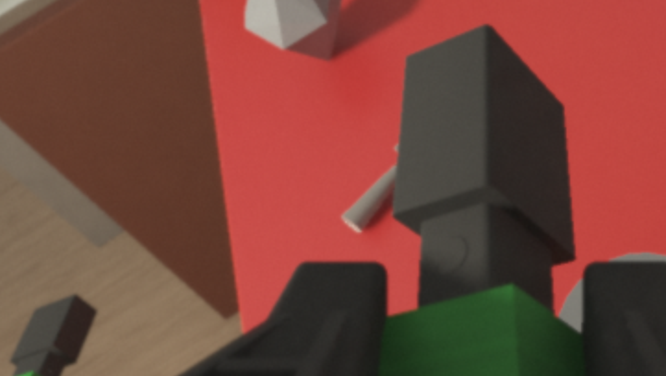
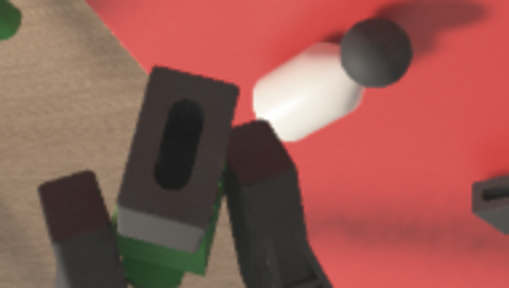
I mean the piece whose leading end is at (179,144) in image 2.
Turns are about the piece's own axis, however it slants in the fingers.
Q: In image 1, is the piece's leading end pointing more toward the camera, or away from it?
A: Away

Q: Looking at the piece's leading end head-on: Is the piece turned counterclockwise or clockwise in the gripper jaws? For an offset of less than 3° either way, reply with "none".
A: Clockwise

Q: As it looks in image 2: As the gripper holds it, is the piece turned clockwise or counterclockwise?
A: Clockwise

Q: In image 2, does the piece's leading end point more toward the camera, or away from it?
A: Toward
